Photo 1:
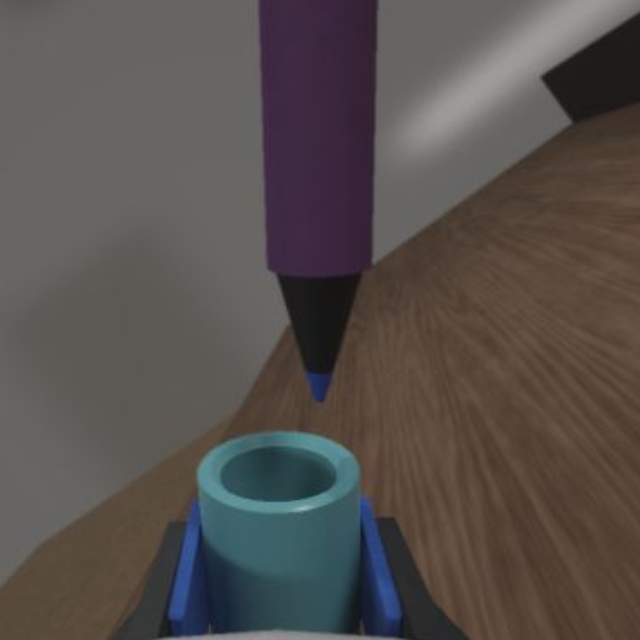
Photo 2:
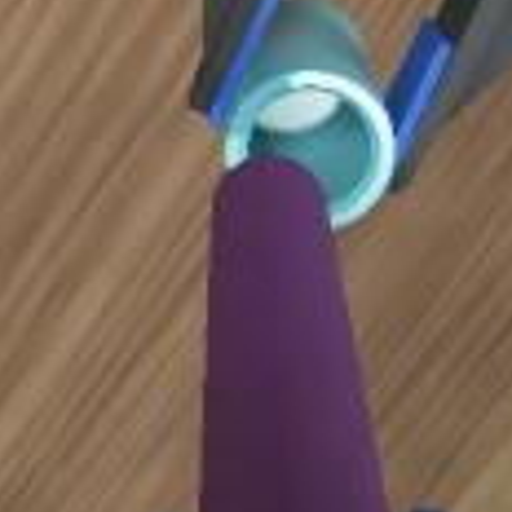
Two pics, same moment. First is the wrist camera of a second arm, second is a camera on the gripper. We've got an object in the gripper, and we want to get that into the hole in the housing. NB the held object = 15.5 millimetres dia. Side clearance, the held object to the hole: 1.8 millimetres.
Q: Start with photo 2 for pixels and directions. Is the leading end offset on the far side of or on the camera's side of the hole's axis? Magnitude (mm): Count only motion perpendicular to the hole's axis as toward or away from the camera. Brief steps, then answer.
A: Photo 2: leading end at x=265, y=163, hole at x=309, y=153
Photo 1: leading end at x=319, y=400, hole at x=277, y=465
Let g be the gap along the axis, d the offset away from photo 2's camera, and s the offset to the right in photo 2
s ≈ -6.8 mm
In photo 2 it looks 0.5 mm out along the axis: 0.32 g + 0.95 d + 0.04 s = 0.5
In photo 1 it looks 9.8 mm out along the axis: 0.88 g + 0.41 d - 0.24 s = 9.8
Solving: g = 10.6 mm, d = -2.7 mm
Answer: 2.7 mm to the camera's side
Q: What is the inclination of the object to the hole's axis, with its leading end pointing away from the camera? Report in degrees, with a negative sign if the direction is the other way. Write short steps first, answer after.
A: Leading end at x=265, y=163
50 mm back along its center line: x=275, y=287
If it were straight, that would be at x=275, y=303
The difference has a component of 16.7 px towards the camera
At about 8.05 px/mm, that's 16.7 / 8.05 = 2.1 mm
Its tail end leans asin(2.1 / 50) = 2° that way, so its leading end points away from the camera
Answer: 2
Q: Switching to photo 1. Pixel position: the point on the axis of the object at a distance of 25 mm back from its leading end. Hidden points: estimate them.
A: x=318, y=245
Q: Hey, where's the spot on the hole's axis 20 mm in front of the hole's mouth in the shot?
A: x=271, y=348
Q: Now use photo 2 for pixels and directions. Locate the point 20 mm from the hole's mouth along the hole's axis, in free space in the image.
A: x=317, y=197
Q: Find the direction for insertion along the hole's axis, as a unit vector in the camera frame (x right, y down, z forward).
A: [0.04, -0.24, 0.97]
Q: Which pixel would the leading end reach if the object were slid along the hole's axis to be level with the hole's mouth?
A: x=264, y=141
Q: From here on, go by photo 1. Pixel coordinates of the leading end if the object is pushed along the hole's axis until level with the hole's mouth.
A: x=321, y=460
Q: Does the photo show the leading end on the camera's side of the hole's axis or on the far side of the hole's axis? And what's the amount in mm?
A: 1.3 mm to the far side
